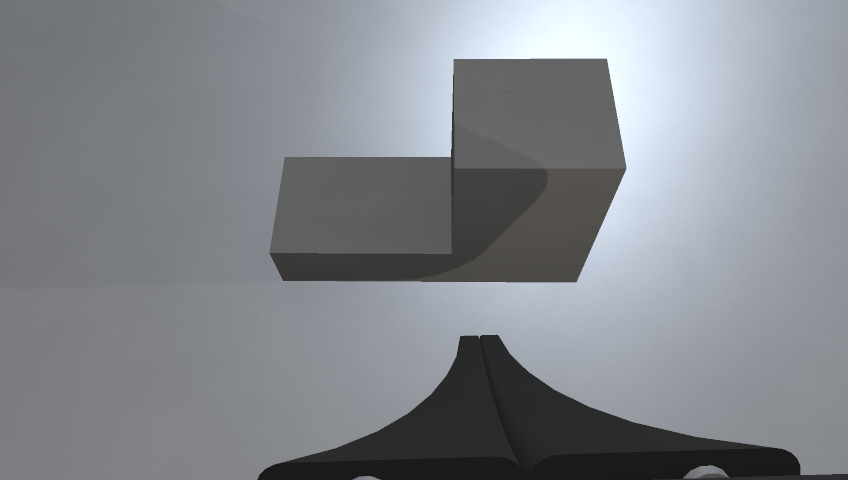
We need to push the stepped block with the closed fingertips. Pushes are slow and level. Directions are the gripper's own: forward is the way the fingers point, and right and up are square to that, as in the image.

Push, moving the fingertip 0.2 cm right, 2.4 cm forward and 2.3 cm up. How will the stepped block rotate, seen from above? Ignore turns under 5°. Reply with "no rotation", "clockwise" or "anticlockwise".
no rotation

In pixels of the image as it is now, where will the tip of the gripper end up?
(478, 217)

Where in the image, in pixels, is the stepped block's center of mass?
(472, 193)

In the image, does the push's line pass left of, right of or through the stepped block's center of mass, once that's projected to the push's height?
Through it

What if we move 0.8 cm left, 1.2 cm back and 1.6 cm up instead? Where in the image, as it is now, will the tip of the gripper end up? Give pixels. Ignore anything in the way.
(441, 305)
